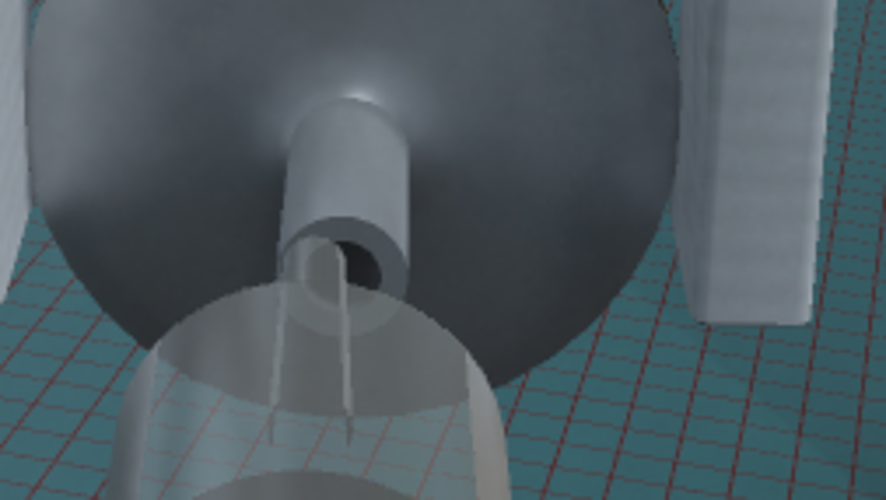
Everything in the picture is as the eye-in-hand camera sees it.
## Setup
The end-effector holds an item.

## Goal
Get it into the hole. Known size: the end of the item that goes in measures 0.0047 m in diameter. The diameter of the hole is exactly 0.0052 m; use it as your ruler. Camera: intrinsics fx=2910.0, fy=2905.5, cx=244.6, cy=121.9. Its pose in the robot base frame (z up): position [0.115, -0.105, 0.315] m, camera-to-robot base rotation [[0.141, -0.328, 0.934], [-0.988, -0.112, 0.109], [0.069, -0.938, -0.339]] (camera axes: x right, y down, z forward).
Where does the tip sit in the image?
[314, 264]
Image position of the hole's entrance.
[341, 277]
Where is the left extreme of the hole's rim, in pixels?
[302, 274]
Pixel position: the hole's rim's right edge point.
[381, 279]
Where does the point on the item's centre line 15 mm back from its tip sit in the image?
[311, 379]
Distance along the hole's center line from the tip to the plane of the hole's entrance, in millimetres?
12.7 mm
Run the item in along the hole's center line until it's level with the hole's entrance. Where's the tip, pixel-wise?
[320, 184]
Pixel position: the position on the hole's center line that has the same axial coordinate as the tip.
[337, 361]
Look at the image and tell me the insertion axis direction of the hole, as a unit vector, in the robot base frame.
[1.00, 0.09, 0.03]
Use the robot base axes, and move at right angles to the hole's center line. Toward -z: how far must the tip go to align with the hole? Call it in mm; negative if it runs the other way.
+6.4
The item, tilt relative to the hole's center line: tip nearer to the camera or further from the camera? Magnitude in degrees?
1.4 degrees nearer
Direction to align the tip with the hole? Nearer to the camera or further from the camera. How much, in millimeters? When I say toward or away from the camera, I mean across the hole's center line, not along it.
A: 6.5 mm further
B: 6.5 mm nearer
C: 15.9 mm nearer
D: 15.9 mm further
A
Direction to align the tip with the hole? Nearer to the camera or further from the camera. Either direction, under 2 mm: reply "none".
Further
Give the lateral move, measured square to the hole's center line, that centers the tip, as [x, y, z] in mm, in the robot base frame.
[0.3, -1.9, -6.4]
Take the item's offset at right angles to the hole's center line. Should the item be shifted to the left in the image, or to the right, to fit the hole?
It should be shifted to the right.
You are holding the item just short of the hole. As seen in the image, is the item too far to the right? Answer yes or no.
No
